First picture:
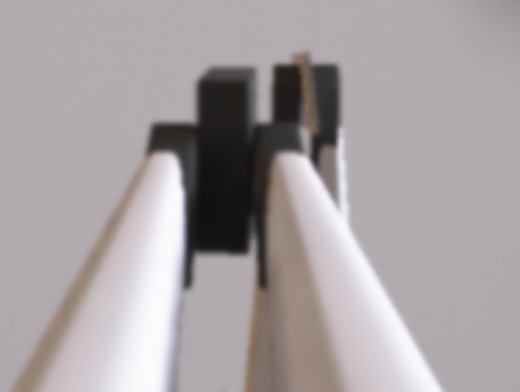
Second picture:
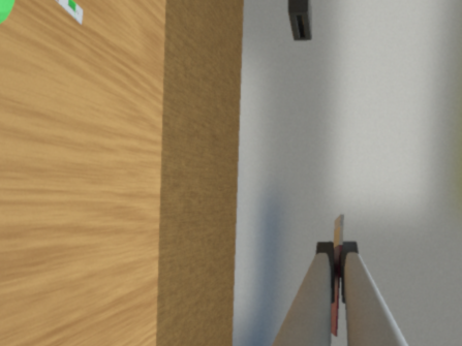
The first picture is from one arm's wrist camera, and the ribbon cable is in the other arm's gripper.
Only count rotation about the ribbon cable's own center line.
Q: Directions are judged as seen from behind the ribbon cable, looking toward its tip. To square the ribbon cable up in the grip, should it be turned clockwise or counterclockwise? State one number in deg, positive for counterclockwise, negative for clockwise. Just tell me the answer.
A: 7
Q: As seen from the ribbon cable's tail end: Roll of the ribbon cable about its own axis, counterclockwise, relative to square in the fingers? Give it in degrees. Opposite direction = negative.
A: -7
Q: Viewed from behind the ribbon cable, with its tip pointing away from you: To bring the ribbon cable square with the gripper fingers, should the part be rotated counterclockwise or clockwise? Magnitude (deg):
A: Counterclockwise, 7 degrees
